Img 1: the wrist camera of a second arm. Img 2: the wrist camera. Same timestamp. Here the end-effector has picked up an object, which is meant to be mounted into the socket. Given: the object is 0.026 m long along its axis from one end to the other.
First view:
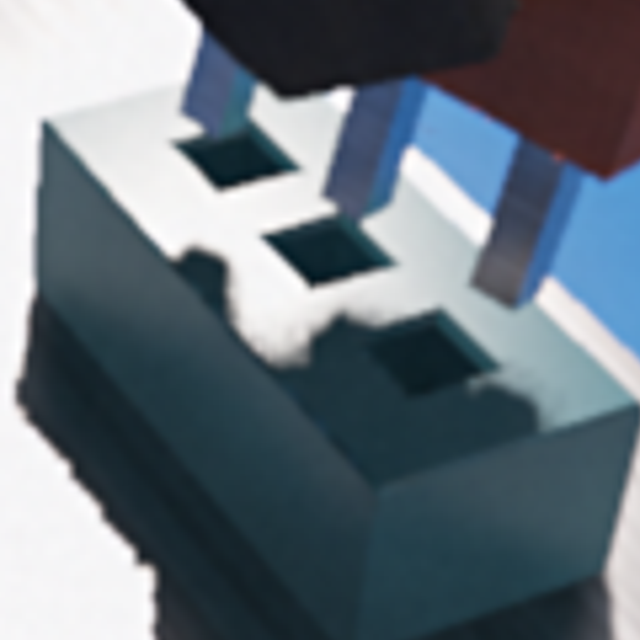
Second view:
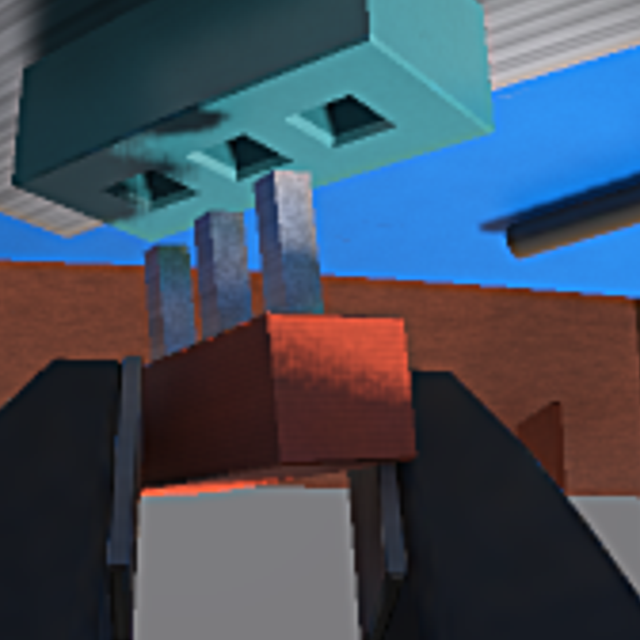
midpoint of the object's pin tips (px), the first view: [354, 202]
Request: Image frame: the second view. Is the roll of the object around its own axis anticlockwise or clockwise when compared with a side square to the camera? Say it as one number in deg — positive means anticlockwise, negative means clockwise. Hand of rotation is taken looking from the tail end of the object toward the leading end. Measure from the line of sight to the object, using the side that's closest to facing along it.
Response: -28.7
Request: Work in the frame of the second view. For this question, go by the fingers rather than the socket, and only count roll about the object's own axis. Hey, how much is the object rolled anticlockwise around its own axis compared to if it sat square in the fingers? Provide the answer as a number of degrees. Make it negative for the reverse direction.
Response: -25.2
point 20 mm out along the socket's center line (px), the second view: [237, 355]
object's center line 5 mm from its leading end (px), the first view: [374, 137]
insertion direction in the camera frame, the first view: [-0.05, 0.75, 0.66]
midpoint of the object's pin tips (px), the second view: [218, 216]
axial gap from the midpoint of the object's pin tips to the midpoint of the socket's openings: 6 mm
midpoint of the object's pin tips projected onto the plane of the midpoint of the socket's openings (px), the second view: [219, 165]
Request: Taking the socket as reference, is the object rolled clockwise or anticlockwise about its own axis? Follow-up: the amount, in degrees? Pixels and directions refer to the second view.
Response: anticlockwise, 21.4 degrees
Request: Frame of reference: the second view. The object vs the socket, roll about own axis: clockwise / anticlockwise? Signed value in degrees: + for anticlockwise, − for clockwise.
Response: 21.4
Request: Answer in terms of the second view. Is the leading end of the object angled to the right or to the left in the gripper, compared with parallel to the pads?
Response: left
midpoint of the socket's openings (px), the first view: [326, 249]
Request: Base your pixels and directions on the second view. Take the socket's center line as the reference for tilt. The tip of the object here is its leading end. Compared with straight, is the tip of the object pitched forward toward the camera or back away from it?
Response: The tip is pitched forward toward the camera.
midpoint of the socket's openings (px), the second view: [239, 158]
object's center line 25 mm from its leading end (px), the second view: [239, 475]
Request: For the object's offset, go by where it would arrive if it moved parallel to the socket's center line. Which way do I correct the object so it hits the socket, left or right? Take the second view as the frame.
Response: right
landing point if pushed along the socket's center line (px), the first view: [344, 270]
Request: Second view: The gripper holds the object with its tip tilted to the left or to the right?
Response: The tip is tilted to the left.
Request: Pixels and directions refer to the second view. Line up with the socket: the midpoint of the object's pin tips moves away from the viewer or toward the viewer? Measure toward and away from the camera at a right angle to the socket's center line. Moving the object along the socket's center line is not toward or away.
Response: toward
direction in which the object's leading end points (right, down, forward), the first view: [-0.20, 0.78, 0.59]
